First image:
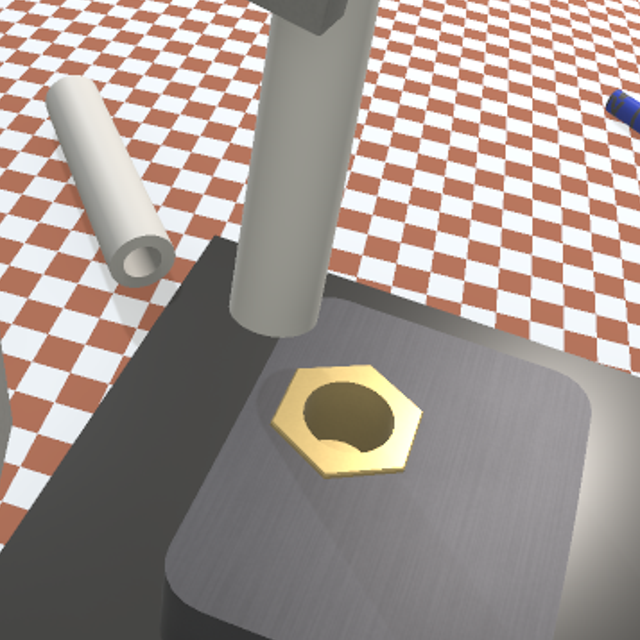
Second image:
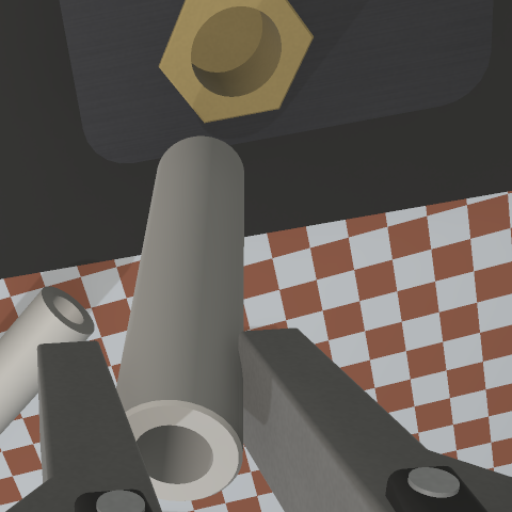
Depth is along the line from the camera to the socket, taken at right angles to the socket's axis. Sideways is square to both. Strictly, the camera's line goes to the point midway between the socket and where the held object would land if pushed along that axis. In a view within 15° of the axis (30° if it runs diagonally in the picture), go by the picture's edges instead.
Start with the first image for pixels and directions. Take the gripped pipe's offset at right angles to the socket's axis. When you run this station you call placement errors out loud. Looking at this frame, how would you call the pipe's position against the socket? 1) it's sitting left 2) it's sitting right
1

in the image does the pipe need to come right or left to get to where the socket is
right

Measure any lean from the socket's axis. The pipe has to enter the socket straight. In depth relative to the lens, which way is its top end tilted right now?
Away from the lens

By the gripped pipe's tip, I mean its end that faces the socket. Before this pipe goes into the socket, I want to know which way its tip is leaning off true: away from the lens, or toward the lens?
Toward the lens

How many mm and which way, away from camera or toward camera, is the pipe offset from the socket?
14.2 mm away from the camera.

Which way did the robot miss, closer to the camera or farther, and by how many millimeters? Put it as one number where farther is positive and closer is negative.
+14.2 mm

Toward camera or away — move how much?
14.2 mm toward the camera.
